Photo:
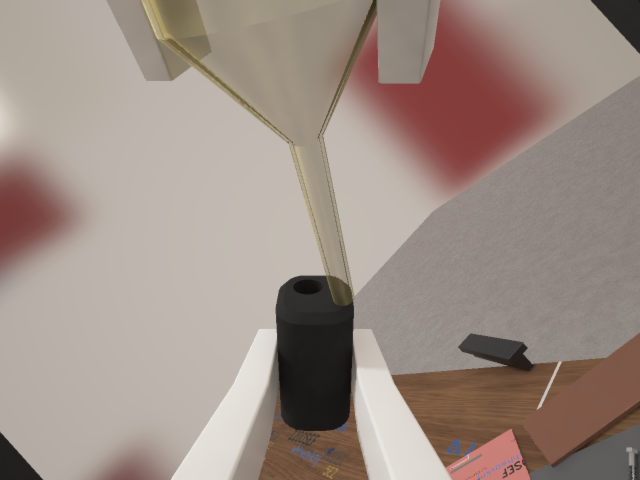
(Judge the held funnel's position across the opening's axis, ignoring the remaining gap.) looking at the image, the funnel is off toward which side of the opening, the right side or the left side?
the right side
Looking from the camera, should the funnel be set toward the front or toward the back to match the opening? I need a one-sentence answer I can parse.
It should be set toward the back.
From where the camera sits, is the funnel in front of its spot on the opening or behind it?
in front
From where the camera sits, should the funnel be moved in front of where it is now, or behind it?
behind
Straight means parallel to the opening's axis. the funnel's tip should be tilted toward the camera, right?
yes
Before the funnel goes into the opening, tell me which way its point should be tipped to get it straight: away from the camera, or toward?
Toward
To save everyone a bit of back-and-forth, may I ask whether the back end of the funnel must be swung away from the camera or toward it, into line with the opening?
Away
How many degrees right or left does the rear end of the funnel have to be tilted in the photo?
12° right.
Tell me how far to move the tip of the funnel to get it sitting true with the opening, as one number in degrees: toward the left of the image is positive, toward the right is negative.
12°
